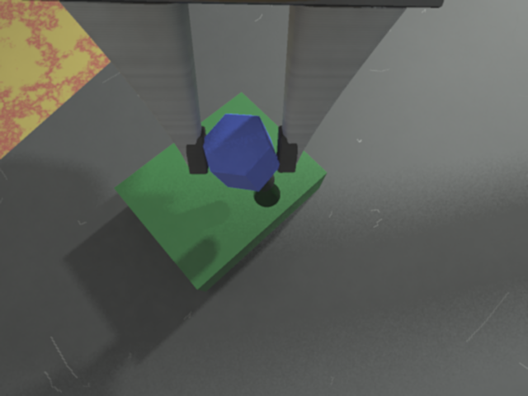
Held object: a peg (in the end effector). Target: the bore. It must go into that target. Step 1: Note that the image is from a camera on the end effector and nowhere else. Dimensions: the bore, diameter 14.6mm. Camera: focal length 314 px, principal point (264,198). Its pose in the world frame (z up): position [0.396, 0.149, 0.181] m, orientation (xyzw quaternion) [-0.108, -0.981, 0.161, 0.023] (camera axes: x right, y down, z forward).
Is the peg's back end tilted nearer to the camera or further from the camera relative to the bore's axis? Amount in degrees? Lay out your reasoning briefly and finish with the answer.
Leading end at (263,181)
30 mm back along its center line: (243,155)
If it were straight, that would be at (263,151)
The difference has a component of 2.9 px nearer to the camera
At about 2.39 px/mm, that's 2.9 / 2.39 = 1.2 mm
Its back end leans asin(1.2 / 30) = 2° that way, so its leading end points further from the camera
=> 2° nearer

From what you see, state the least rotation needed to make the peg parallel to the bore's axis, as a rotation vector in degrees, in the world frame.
[-1, -15, 0]

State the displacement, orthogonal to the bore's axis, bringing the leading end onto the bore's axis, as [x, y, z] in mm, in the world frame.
[-2.1, 0.1, 0.0]

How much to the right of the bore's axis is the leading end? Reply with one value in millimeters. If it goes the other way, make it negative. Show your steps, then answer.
Leading end at (263,181), bore at (266,194)
Gap along the axis ≈ 19.4 mm
Pushed straight in, it lands at (262,194)
Its miss has a component of 4.0 px to the left
Scale that way ≈ 1.9 px/mm
Offset = 4.0 / 1.9 = 2.1 mm
=> -2.1

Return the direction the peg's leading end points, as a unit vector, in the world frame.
[-0.25, 0.02, -0.97]

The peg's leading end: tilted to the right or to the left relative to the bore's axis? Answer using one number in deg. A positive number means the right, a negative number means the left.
15

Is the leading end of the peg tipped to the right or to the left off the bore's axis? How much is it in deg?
15° right

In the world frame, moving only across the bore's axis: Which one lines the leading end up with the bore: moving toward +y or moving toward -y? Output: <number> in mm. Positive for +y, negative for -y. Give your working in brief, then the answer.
Move to the right ≈ 2.1 mm, along [-0.97, 0.25, 0.00]
Move further from the camera ≈ 0.4 mm, along [-0.25, -0.97, 0.00]
y: 2.1 × 0.25 + 0.4 × -0.97 = 0.1 mm
=> 0.1

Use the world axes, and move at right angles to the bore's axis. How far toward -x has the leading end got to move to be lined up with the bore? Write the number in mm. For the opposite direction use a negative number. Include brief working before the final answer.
Move to the right ≈ 2.1 mm, along [-0.97, 0.25, 0.00]
Move further from the camera ≈ 0.4 mm, along [-0.25, -0.97, 0.00]
x: 2.1 × -0.97 + 0.4 × -0.25 = -2.1 mm
=> 2.1

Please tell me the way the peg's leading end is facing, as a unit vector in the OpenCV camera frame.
[0.24, 0.28, 0.93]
